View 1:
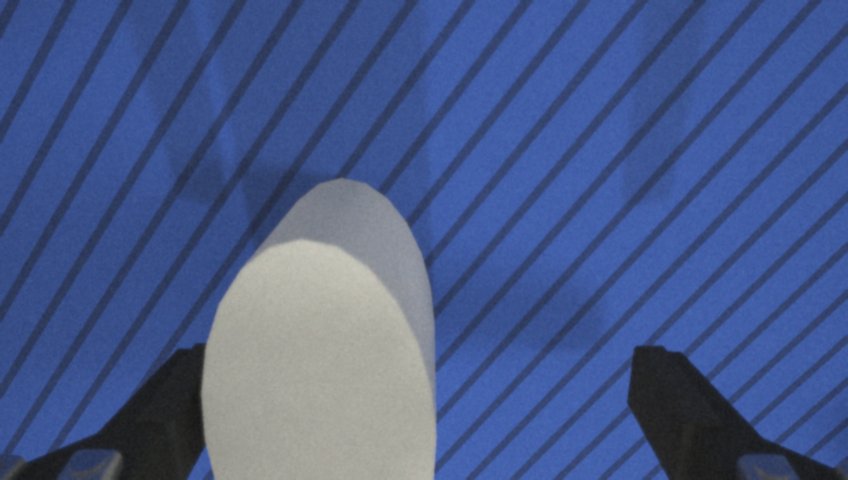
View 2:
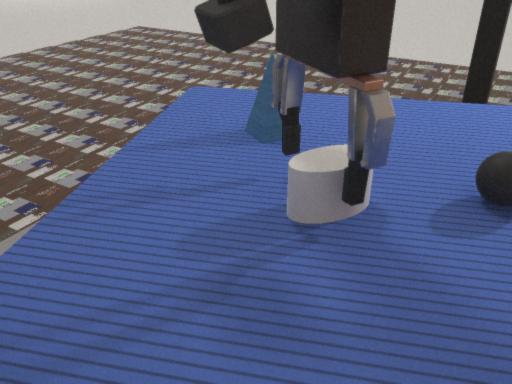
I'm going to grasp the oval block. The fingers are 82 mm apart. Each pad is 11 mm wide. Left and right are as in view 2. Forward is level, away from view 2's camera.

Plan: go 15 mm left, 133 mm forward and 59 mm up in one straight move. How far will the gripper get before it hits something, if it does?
About 4 mm
